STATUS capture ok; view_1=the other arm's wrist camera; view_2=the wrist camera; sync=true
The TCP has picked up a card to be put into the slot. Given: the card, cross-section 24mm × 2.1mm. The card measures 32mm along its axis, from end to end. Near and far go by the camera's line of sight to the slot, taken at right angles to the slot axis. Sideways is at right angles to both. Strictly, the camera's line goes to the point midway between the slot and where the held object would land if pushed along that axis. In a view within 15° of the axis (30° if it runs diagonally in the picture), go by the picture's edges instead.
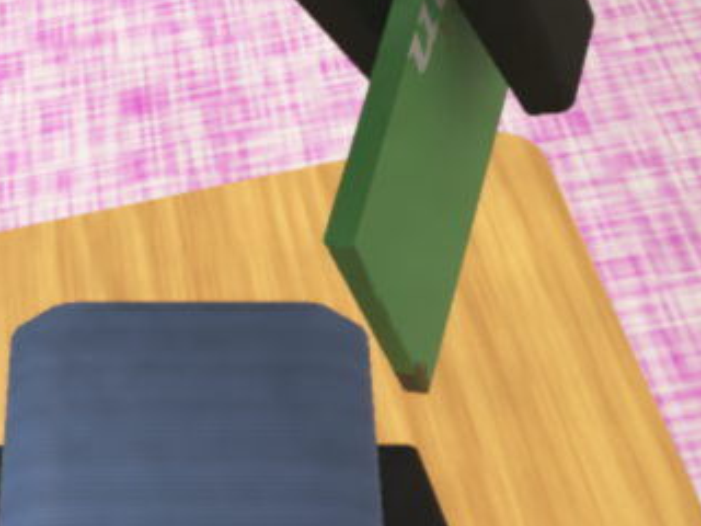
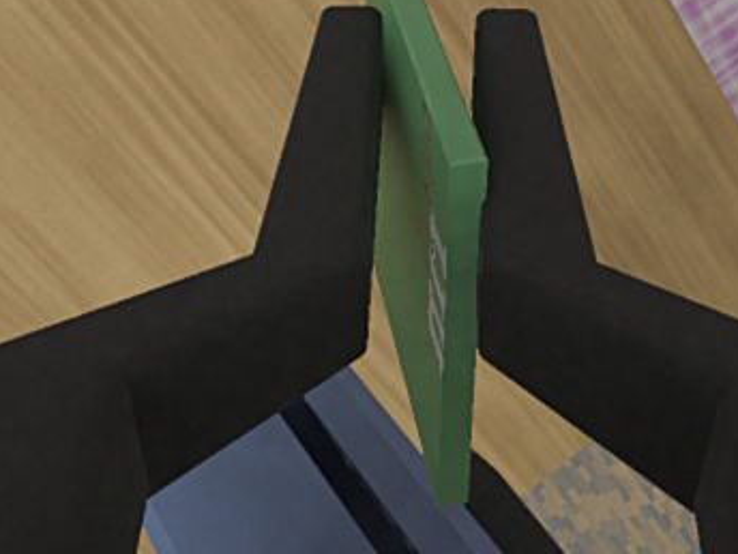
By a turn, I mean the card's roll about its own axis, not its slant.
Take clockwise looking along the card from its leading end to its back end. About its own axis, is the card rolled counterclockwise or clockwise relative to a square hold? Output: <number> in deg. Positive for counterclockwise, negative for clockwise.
-14
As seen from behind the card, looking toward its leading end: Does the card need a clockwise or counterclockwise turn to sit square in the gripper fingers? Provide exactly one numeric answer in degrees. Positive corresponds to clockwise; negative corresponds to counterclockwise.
14
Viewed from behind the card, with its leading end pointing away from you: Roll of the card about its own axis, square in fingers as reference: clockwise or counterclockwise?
Counterclockwise
